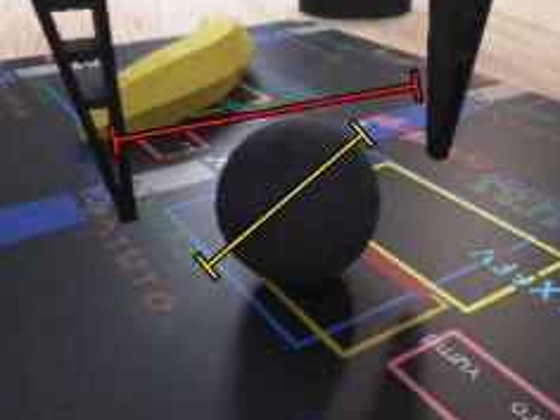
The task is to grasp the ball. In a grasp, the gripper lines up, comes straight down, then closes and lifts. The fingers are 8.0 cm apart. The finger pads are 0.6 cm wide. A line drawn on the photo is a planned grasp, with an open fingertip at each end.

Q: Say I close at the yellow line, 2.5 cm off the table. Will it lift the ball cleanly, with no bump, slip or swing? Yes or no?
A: Yes
